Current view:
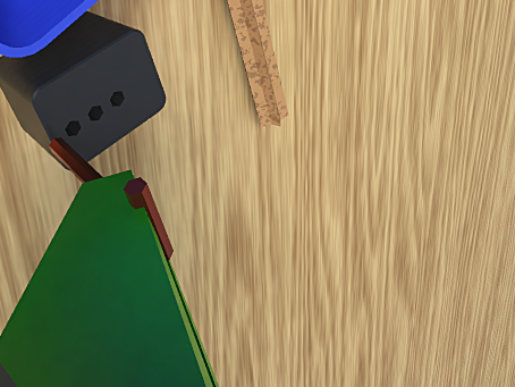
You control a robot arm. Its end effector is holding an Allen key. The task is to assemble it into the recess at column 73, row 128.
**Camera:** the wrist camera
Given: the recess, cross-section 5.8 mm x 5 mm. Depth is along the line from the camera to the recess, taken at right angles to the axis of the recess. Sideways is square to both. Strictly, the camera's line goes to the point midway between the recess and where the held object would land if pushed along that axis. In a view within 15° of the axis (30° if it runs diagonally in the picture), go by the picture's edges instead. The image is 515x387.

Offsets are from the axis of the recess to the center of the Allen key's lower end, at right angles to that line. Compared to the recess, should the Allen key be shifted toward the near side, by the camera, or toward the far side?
Toward the far side, 3.4 mm.

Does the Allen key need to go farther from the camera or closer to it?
Farther from the camera, by 3.4 mm.

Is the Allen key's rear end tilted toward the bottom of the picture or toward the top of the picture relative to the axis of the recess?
down

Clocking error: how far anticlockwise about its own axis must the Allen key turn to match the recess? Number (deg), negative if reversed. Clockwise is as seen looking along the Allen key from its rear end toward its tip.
0.0

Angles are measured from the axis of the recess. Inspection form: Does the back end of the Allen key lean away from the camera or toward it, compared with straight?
The back end leans 1.9° away from the camera.

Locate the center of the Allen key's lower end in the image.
x=56, y=144

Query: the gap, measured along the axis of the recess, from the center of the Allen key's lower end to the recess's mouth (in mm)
3.0

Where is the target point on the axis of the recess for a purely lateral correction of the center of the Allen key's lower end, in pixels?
x=77, y=131

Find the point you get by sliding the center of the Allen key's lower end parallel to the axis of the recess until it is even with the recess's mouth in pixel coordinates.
x=51, y=140
